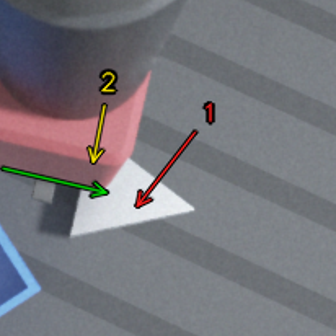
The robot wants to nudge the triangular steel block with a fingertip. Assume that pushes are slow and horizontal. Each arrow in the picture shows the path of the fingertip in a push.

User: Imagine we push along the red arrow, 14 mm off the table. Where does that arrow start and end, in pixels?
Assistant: From (195, 132) to (137, 205)

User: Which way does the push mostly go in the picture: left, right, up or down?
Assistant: down

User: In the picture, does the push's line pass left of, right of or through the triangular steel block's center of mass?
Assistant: Right of it

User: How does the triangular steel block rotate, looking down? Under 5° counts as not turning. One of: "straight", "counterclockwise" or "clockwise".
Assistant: clockwise
